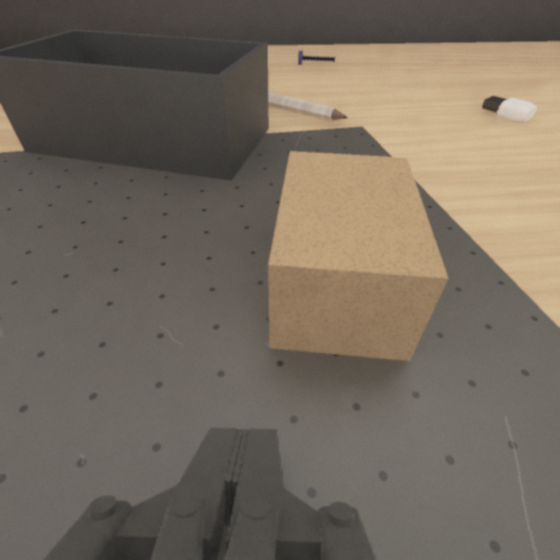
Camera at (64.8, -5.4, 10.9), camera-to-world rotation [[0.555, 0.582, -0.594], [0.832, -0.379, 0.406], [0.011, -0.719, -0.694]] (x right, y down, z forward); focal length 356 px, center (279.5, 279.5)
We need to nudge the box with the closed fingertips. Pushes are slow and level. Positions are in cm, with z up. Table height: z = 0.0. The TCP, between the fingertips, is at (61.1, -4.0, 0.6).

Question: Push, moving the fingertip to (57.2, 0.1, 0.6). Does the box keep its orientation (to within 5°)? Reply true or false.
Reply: false

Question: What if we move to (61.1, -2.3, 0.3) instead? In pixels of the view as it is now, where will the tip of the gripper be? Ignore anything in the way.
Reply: (290, 420)
